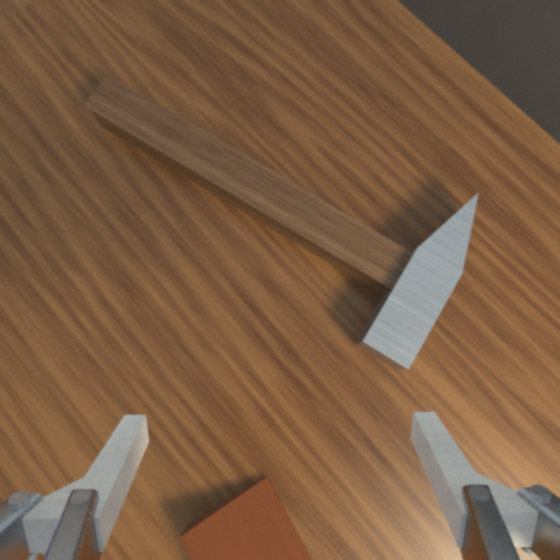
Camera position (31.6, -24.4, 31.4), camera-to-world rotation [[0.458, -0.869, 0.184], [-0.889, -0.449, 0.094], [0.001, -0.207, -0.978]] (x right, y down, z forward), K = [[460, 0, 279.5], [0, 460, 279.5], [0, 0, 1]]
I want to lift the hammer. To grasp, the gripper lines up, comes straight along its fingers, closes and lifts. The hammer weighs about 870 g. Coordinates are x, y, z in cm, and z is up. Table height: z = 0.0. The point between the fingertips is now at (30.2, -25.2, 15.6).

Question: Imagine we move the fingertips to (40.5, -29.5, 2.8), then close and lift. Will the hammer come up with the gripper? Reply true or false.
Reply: false

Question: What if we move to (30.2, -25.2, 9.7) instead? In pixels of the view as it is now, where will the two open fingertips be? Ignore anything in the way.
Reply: (184, 413) and (376, 411)

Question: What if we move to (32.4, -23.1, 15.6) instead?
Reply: (128, 338) and (382, 335)

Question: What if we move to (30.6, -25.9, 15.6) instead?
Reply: (172, 427) and (436, 424)
